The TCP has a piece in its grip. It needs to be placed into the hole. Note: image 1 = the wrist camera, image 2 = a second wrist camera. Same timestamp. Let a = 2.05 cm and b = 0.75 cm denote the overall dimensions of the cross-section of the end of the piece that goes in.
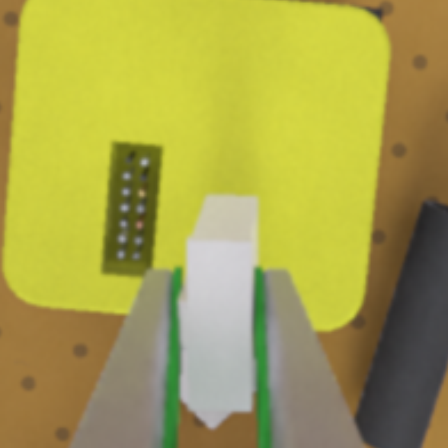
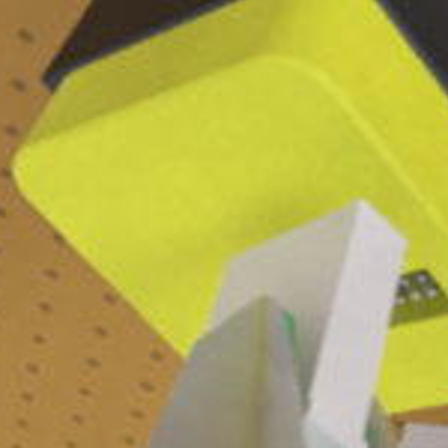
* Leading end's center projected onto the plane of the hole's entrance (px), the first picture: x=231, y=253
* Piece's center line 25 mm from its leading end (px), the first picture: x=221, y=317
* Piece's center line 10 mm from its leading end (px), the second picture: x=295, y=318
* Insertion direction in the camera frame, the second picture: [0.31, -0.68, 0.66]
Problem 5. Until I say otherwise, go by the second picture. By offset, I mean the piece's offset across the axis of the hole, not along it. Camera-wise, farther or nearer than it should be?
Nearer
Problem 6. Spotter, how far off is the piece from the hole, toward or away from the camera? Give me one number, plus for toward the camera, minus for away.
+14.5 mm
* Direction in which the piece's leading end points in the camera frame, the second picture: [0.22, -0.70, 0.68]
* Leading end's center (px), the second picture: x=315, y=248
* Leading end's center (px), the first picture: x=232, y=262
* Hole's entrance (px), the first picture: x=131, y=210
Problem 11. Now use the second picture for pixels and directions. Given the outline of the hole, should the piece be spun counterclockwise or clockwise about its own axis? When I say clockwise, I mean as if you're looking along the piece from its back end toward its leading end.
Clockwise
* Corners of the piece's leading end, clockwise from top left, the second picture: x=229, y=257, x=362, y=196, x=407, y=238, x=272, y=295
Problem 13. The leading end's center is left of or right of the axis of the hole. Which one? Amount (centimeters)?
Left, 0.87 cm
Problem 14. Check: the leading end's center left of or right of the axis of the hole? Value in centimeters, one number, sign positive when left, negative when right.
+0.87
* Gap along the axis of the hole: 0.64 cm
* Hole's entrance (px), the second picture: x=373, y=306
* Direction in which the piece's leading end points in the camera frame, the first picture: [0.06, -0.17, 0.98]
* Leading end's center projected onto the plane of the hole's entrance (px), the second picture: x=332, y=207
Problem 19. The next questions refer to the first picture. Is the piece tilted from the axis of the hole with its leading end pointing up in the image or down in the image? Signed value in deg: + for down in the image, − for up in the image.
-4
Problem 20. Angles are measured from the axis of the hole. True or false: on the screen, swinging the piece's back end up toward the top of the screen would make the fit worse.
False
